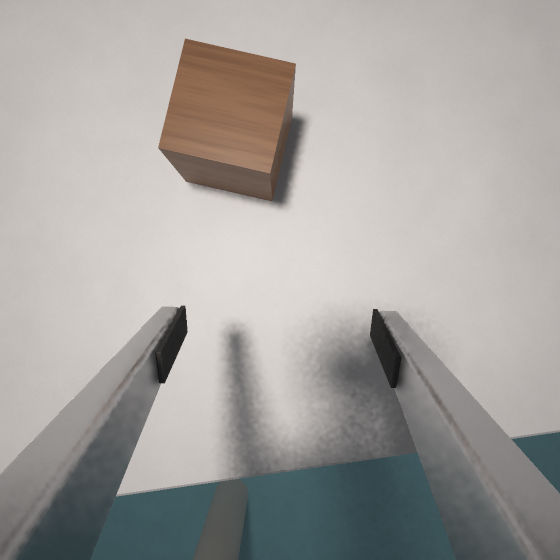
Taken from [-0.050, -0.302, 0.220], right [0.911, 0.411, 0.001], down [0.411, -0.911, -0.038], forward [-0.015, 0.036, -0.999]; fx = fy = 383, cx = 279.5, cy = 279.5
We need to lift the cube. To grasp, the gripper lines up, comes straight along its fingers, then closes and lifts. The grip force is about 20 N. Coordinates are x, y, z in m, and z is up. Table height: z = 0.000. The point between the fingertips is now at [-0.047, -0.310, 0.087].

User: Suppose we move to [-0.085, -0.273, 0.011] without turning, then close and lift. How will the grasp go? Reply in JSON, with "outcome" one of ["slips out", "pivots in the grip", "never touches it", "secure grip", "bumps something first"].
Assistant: {"outcome": "never touches it"}
